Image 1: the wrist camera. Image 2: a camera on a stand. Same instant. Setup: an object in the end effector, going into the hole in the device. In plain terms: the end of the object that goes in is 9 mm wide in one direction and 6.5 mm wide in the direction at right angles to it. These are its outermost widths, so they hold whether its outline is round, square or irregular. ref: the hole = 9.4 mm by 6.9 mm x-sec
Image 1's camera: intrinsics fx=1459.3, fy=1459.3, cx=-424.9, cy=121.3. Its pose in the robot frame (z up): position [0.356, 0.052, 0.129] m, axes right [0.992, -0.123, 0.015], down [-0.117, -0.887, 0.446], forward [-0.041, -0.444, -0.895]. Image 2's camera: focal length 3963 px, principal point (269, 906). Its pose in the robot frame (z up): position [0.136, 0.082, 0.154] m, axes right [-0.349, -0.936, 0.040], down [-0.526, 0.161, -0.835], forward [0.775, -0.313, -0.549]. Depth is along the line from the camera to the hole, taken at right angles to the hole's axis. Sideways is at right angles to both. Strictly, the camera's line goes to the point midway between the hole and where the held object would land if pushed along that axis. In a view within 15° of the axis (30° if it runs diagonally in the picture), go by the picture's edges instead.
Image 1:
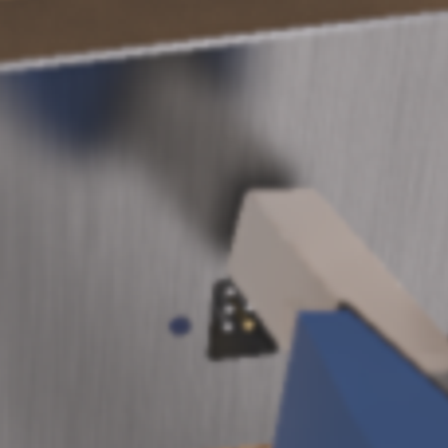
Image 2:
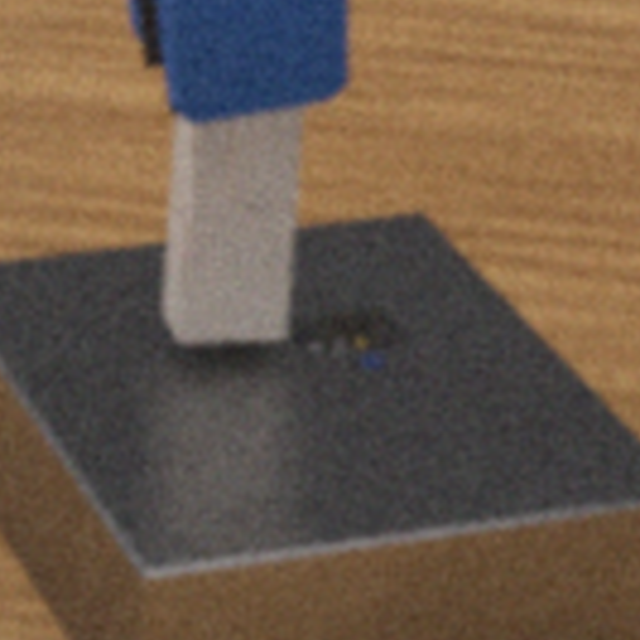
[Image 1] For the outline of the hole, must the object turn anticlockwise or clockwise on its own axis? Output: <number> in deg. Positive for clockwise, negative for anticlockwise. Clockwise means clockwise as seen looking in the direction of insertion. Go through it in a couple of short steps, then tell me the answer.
Across its tip, its midline runs from (234, 231) to (305, 230)
Matched to the hole, that would run from (233, 234) to (306, 226)
So it's rolled about 7° clockwise
Answer: -7
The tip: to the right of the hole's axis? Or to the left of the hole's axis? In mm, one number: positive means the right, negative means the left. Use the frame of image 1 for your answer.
6.4
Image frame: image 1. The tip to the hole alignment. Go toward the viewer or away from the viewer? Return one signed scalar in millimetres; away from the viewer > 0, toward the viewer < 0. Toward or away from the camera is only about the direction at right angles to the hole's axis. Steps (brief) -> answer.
Image 1: tip at (269, 230), hole at (246, 317)
Image 2: tip at (223, 326), hole at (344, 331)
Let g be the gap along the axis, d the offset away from image 1's camera, and s the offset to the right in image 1
s ≈ 6.4 mm
In image 1 it looks -5.3 mm out along the axis: 0.66 g + 0.75 d - 0.02 s = -5.3
In image 2 it looks -0.1 mm out along the axis: 0.91 g + 0.36 d + 0.23 s = -0.1
Solving: g = 1.5 mm, d = -8.2 mm
Answer: 8.2
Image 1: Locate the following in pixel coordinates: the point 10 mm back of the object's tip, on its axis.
(322, 295)
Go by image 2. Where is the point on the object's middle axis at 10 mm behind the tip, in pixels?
(232, 210)
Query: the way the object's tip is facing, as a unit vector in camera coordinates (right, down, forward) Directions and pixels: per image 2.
[-0.08, 0.84, 0.54]
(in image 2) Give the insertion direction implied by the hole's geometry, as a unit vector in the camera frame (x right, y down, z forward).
[-0.04, 0.84, 0.55]
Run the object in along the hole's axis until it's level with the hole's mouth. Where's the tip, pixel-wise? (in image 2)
(223, 343)
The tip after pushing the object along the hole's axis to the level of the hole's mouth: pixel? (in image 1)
(262, 222)
